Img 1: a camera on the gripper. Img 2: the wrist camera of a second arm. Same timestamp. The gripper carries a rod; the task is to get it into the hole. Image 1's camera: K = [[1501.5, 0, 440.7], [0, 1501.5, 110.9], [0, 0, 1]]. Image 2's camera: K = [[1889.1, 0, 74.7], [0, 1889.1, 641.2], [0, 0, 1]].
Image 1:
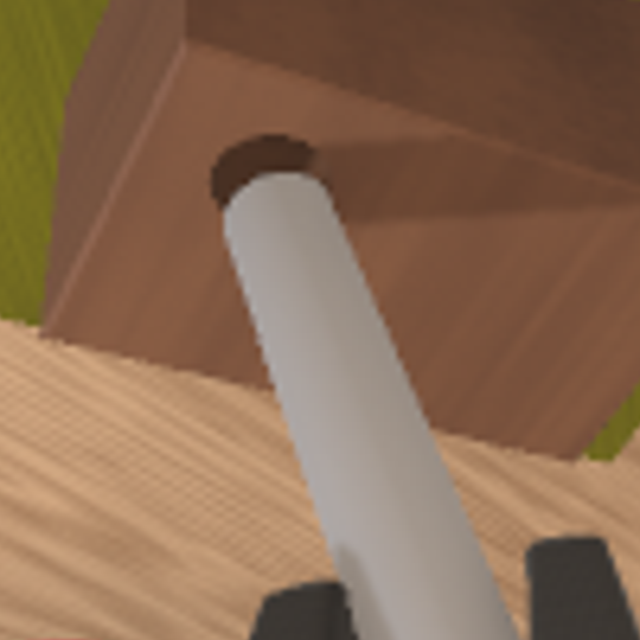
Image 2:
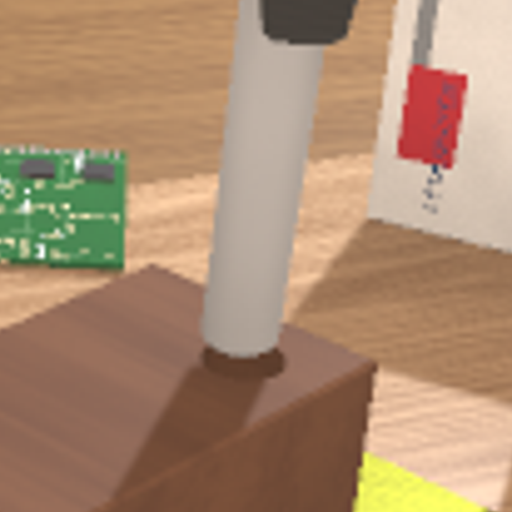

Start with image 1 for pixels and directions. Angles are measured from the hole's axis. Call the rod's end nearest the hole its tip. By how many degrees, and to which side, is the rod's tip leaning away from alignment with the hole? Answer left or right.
10.8 degrees, left
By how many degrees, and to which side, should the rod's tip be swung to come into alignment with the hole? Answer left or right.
10.8 degrees, right
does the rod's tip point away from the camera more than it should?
yes
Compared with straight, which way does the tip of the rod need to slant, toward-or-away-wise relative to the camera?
Toward the camera
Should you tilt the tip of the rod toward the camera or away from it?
toward
